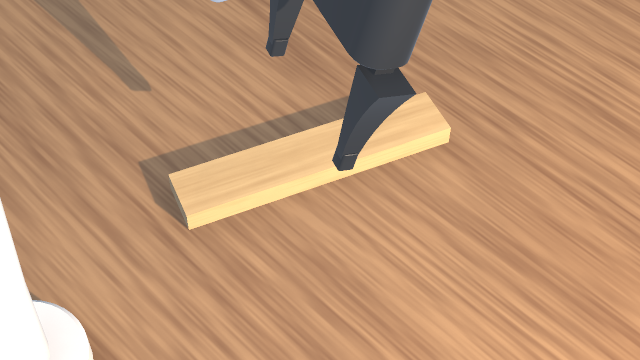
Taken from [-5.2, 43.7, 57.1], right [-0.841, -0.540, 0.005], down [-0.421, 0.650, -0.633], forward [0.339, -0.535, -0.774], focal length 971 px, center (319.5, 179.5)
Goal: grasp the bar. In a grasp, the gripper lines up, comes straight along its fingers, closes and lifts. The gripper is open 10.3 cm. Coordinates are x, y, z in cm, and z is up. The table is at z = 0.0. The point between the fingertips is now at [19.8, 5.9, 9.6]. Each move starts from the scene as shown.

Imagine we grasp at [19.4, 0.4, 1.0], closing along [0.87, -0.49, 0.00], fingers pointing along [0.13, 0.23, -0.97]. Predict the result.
It's held firmly, and lifts cleanly.

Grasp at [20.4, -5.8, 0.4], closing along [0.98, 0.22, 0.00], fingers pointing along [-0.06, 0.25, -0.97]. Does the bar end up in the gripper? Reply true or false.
false

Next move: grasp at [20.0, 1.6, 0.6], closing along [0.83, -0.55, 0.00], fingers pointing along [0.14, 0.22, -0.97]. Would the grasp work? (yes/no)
yes

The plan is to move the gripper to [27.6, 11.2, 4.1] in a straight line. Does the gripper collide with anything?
No.

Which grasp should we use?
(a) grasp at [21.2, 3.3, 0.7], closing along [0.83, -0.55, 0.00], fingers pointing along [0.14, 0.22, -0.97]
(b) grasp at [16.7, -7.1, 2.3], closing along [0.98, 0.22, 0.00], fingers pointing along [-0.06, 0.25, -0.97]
(a)

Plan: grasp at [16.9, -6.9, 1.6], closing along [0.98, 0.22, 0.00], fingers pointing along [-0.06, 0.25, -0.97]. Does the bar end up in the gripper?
No.

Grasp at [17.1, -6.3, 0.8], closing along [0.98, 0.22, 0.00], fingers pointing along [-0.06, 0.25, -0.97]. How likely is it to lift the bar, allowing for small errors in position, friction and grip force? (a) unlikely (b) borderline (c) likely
a

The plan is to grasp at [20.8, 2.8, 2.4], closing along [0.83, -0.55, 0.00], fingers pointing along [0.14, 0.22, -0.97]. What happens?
The fingers miss it, and close on air.

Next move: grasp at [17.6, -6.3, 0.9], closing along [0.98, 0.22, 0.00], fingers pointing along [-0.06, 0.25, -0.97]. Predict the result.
It slips out as the fingers close.

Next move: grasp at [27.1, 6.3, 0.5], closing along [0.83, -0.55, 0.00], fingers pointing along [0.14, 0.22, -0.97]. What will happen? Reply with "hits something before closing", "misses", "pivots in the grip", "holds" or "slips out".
hits something before closing

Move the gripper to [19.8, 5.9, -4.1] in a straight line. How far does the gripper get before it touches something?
About 9.5 cm

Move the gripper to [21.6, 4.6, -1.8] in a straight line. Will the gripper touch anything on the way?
Yes.
